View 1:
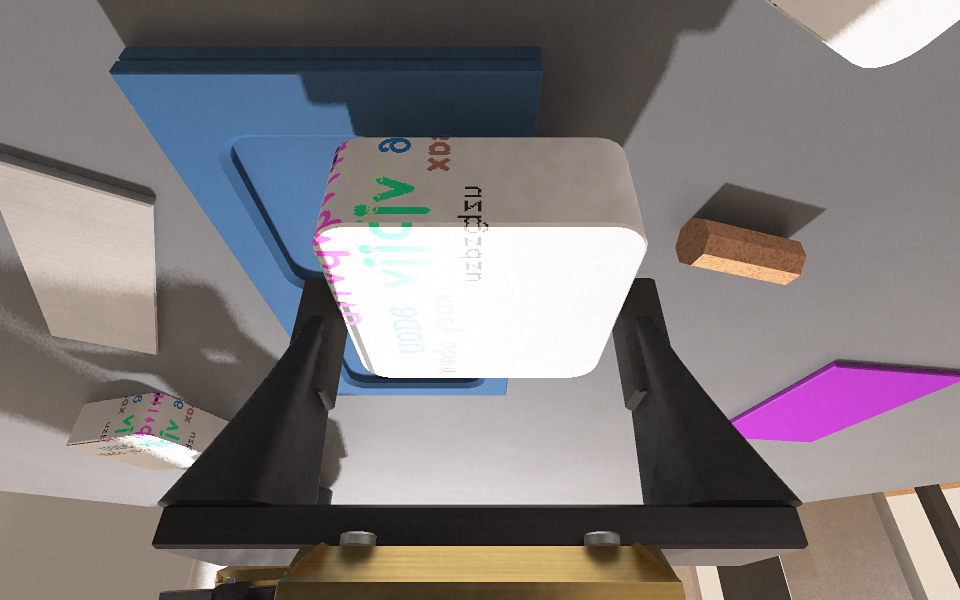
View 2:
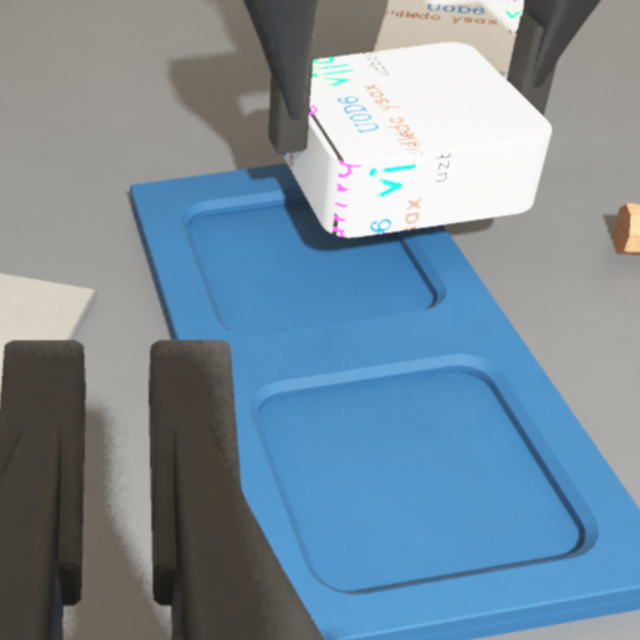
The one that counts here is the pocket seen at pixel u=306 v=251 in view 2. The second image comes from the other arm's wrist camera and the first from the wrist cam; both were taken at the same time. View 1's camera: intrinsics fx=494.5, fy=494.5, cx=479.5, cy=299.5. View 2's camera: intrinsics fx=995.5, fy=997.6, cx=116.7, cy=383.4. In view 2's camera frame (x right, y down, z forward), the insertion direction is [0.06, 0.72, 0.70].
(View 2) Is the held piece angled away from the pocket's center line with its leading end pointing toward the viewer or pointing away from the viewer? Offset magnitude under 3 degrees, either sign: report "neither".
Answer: neither
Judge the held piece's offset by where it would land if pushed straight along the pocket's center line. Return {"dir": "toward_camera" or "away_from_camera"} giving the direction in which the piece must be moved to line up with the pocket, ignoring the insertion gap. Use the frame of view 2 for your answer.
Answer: {"dir": "toward_camera"}
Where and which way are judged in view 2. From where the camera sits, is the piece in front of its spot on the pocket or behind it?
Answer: behind
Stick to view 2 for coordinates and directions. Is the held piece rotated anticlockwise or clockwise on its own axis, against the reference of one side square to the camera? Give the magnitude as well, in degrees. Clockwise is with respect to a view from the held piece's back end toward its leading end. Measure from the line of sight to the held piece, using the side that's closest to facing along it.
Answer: Anticlockwise, 24.8 degrees
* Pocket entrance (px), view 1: [372, 229]
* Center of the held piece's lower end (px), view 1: [480, 238]
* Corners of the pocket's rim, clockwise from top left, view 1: [216, 142], [480, 142], [480, 289], [298, 289]
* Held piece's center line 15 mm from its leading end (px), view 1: [480, 290]
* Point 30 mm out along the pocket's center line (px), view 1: [357, 325]
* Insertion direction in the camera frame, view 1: [0.00, -0.84, 0.54]
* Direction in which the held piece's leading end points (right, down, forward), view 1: [0.00, -0.83, 0.56]
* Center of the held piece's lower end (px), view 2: [397, 170]
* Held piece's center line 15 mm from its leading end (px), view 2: [404, 122]
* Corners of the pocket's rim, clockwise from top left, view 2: [183, 208], [371, 181], [447, 301], [229, 334]
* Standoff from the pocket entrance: 14 mm
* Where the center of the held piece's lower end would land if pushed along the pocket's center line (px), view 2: [390, 211]
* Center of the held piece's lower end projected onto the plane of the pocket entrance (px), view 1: [479, 195]
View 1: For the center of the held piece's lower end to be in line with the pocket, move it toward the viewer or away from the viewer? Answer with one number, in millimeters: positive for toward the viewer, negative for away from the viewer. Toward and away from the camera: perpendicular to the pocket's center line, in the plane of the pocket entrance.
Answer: -17
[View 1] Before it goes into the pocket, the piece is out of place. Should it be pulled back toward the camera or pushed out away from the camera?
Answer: Pushed out
